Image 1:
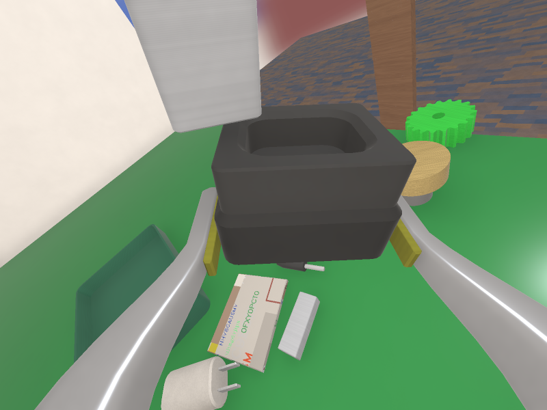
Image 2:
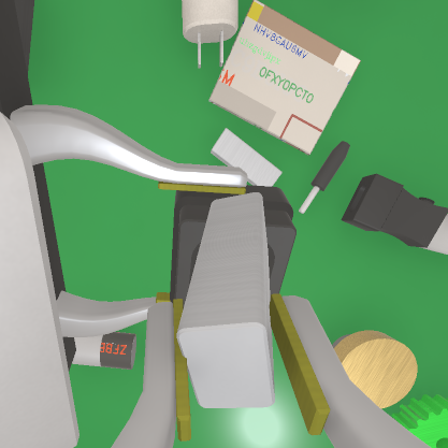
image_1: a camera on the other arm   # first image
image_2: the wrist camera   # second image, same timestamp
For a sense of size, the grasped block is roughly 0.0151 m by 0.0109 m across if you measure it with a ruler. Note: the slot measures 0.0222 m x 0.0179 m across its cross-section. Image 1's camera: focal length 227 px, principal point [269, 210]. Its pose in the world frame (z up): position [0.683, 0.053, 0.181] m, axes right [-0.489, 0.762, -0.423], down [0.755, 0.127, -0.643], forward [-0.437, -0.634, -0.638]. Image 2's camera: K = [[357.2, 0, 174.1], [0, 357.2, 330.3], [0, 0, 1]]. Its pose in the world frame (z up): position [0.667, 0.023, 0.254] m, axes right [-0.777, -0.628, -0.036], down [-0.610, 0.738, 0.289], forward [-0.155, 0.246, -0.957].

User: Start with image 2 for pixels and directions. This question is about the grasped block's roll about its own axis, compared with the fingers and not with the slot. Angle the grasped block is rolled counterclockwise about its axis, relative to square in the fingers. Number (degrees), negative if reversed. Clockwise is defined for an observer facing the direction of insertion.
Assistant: 12
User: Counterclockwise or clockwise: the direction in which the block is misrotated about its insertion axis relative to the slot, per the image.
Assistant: counterclockwise
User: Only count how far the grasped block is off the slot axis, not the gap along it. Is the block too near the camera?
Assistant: Yes
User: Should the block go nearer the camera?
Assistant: No
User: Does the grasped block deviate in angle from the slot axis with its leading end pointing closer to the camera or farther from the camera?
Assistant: Farther
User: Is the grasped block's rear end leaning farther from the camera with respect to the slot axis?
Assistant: No
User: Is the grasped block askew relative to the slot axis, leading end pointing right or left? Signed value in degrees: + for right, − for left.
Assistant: 8
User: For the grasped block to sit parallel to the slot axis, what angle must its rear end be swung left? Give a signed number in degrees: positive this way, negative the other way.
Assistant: -8
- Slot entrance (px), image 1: [302, 128]
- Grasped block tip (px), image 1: [214, 111]
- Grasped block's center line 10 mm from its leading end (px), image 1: [200, 45]
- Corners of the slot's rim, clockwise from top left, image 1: [247, 114], [346, 110], [377, 147], [243, 153]
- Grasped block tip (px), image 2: [240, 229]
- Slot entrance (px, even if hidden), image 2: [229, 281]
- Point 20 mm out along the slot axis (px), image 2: [236, 332]
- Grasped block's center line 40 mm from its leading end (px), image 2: [229, 351]
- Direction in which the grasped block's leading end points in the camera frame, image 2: [0.17, -0.64, 0.75]
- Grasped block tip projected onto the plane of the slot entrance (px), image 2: [238, 221]
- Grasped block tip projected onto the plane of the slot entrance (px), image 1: [218, 132]
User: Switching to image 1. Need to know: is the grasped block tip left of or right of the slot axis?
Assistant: Left
